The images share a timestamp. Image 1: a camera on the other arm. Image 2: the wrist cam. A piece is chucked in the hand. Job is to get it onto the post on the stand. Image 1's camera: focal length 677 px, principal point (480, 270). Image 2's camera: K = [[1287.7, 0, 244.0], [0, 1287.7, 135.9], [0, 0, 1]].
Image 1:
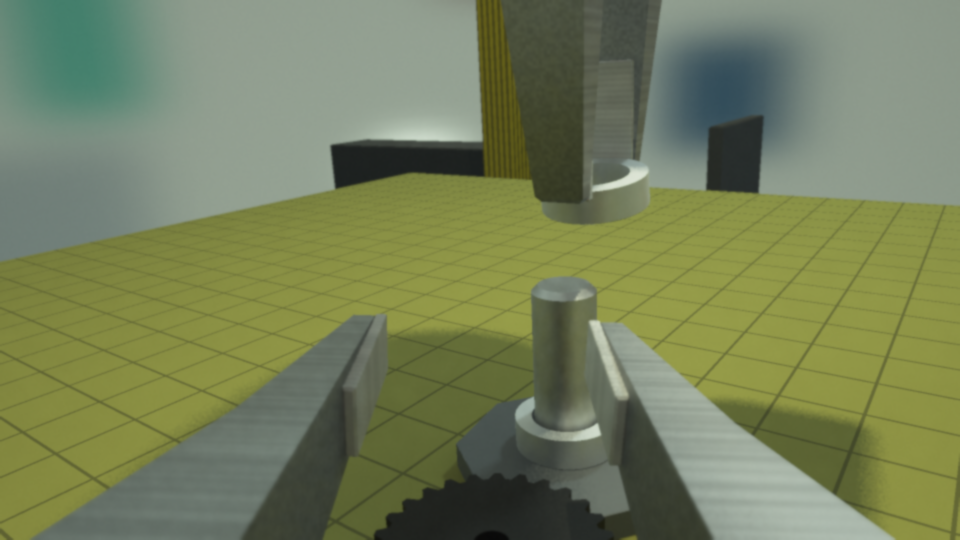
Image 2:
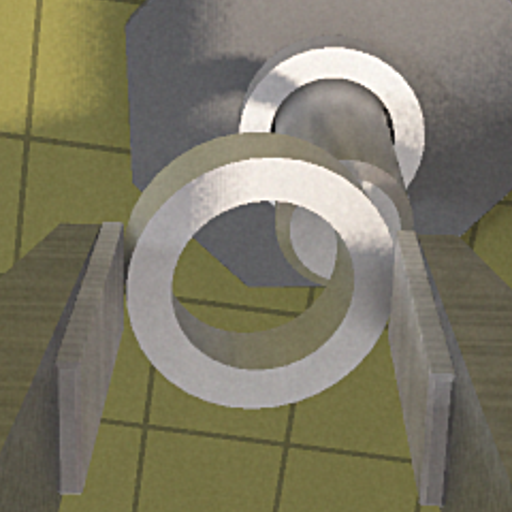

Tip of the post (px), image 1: (563, 284)
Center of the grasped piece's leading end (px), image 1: (595, 205)
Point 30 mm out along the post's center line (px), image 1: (561, 179)
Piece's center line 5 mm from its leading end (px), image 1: (594, 188)
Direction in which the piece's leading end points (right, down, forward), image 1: [0.14, 0.90, 0.41]
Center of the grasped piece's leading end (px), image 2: (251, 253)
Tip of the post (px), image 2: (345, 230)
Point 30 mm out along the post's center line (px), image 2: (359, 328)
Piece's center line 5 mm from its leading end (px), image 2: (257, 271)
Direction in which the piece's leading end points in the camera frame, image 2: [-0.15, -0.31, 0.94]
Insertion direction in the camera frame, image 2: [0.02, -0.30, 0.95]
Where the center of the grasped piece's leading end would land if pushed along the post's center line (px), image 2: (253, 194)
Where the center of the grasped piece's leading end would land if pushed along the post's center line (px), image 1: (595, 273)
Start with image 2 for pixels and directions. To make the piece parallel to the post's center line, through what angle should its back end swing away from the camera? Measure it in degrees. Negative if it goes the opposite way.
-2
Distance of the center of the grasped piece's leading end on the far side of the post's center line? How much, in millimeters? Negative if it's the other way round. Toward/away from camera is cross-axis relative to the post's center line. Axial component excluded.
-5.9
